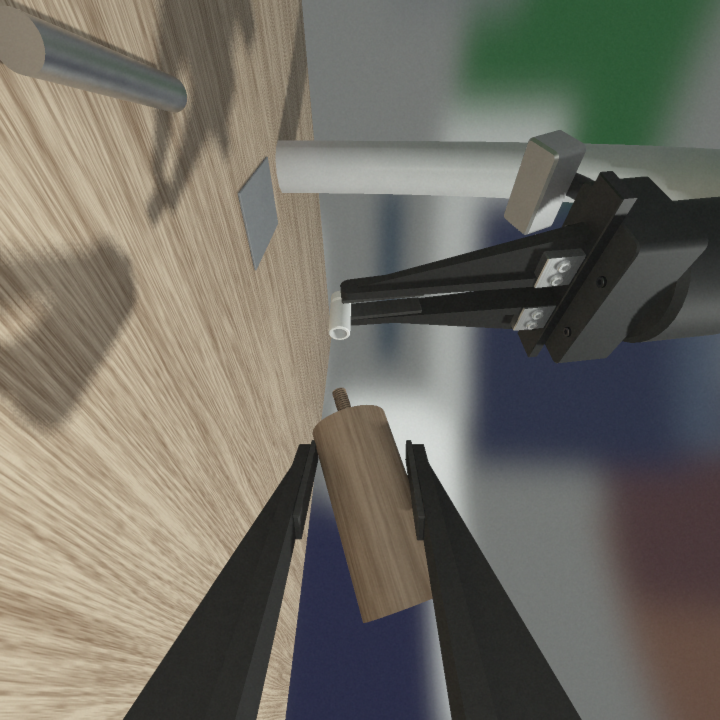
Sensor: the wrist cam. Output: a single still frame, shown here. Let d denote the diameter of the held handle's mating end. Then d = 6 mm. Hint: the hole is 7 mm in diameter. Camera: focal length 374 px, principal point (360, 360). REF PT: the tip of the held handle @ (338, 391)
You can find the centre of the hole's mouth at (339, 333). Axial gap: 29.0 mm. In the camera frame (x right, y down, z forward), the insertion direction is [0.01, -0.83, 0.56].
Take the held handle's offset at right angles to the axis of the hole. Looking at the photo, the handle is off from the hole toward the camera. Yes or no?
No

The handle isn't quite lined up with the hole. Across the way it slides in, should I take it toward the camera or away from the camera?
toward

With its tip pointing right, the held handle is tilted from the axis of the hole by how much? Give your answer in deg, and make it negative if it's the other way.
-18

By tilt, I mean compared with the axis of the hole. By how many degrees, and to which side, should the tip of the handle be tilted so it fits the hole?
18° to the right

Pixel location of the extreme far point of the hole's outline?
(339, 338)

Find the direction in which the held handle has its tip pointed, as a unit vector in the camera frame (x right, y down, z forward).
[-0.29, -0.80, 0.53]

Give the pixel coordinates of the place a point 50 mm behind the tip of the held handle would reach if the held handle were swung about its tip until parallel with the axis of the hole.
(332, 520)

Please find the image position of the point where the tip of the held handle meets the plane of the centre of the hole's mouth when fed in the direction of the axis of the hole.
(341, 335)

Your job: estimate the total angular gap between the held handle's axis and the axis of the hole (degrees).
18°
